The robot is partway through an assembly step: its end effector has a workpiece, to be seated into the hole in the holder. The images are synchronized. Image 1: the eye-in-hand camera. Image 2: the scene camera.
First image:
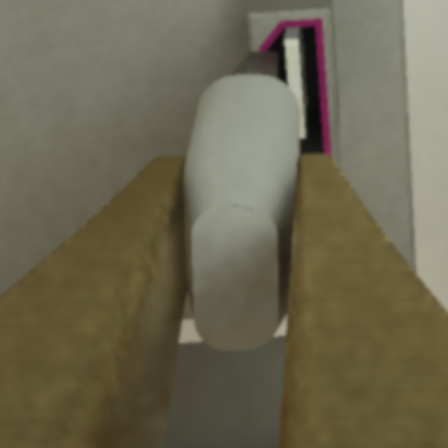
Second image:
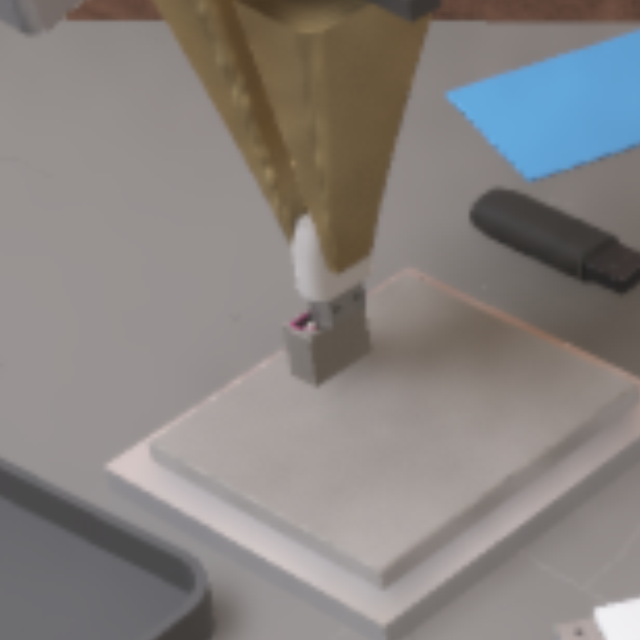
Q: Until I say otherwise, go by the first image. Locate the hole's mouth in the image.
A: [294, 93]
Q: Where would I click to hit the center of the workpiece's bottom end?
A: [256, 113]
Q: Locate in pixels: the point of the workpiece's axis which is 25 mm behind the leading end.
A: [237, 266]
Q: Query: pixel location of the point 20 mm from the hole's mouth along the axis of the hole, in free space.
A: [288, 207]
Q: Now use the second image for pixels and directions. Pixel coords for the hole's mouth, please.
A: [323, 313]
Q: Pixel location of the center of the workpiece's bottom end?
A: [342, 314]
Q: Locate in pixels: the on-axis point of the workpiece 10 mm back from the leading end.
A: [336, 277]
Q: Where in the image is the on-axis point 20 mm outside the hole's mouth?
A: [311, 238]
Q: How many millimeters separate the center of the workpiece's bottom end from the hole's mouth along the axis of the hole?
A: 0.2 mm
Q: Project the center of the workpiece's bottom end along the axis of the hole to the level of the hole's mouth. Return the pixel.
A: [342, 315]
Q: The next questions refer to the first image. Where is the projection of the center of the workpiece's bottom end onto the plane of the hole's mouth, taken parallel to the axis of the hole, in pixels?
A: [256, 112]
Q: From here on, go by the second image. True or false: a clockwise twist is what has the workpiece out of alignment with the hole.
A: True
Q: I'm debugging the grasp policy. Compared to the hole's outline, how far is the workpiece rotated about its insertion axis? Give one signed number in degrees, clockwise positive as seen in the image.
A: 3.4°
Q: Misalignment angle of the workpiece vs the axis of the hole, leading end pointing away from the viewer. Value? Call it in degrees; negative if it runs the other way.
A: 0.4
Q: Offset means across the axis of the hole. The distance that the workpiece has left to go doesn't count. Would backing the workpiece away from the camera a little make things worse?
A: No
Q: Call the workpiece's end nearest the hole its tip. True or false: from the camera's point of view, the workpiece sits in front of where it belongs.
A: True
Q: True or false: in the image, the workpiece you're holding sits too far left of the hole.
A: False
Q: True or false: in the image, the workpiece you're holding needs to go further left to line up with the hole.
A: True
